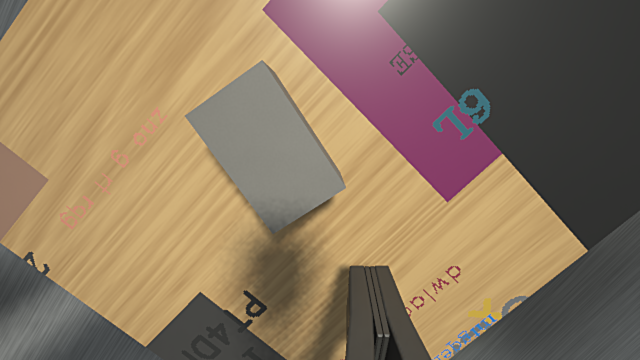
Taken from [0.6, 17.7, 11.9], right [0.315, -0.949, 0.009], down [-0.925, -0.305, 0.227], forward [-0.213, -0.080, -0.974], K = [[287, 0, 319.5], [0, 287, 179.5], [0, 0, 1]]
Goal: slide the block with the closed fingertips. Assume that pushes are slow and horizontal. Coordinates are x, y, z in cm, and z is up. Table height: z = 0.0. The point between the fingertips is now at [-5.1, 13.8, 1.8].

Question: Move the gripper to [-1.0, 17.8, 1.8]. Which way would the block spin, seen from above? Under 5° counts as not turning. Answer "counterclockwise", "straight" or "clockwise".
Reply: counterclockwise

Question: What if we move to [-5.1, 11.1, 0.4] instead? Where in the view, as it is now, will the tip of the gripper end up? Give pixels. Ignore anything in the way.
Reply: [416, 284]
